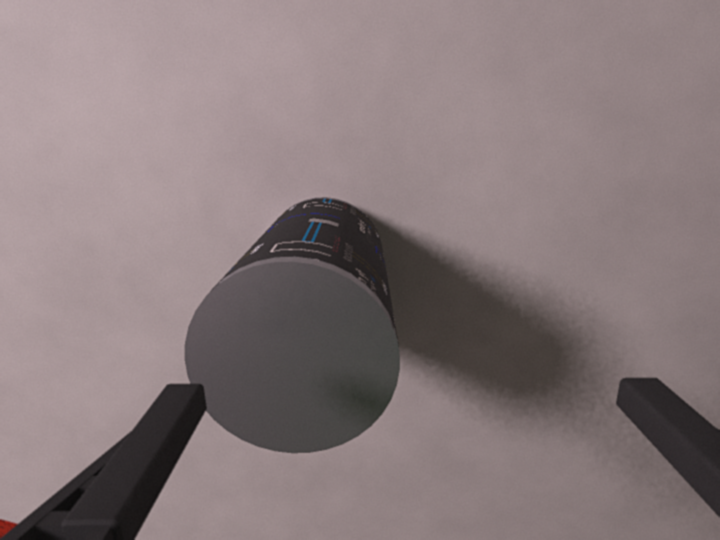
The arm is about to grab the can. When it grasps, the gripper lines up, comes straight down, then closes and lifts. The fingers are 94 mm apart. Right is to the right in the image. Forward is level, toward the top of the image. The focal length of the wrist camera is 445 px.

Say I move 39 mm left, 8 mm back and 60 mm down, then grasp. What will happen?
It's held firmly, and lifts cleanly.
